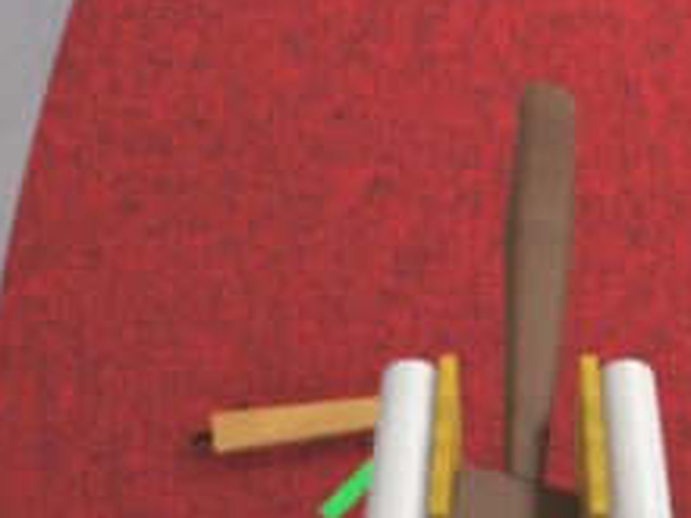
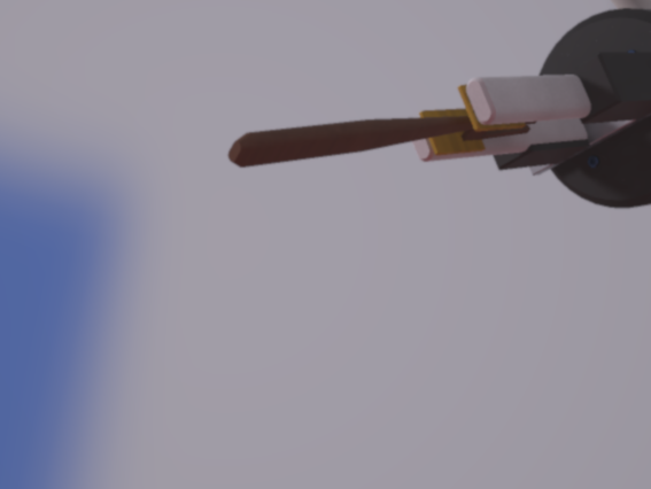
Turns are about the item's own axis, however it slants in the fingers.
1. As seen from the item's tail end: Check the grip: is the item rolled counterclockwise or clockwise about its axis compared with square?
Clockwise
